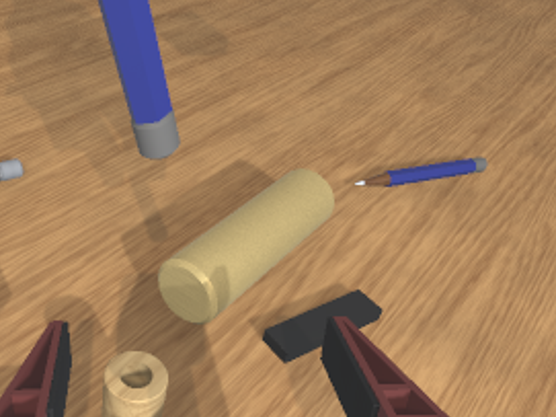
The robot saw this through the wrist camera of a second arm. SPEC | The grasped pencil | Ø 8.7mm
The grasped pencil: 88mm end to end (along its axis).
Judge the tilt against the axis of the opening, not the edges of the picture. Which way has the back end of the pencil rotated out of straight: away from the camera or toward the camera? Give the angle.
Toward the camera, 6°
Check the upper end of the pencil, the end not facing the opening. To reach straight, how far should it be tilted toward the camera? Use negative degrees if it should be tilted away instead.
-6°
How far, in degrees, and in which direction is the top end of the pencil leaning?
17° to the left
